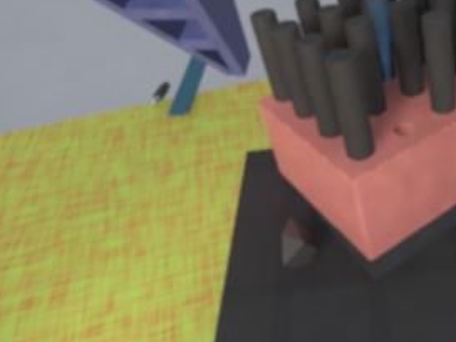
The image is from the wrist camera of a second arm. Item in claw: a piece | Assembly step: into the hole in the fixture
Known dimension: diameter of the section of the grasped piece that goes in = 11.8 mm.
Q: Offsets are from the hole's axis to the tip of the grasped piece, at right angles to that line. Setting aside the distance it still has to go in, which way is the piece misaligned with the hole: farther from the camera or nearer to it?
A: Farther
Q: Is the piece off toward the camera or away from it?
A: away
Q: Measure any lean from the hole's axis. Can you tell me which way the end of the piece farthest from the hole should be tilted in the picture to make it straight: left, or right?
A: Left
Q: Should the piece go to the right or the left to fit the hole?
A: It should go to the right.
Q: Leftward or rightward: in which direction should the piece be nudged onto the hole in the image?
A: Rightward
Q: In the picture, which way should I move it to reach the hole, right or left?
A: right
